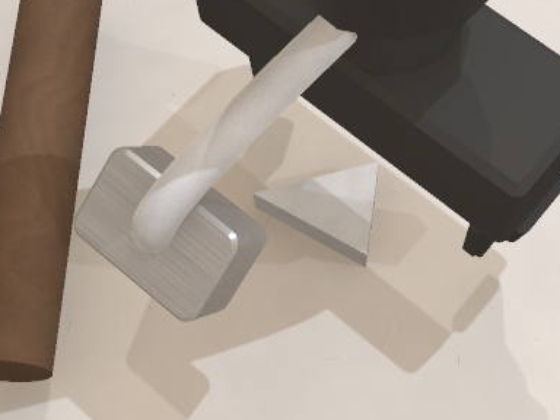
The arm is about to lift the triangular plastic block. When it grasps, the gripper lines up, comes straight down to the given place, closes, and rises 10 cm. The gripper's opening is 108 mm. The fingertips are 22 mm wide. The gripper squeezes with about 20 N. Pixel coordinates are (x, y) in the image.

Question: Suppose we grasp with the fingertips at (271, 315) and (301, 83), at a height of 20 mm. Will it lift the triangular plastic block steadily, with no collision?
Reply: No.
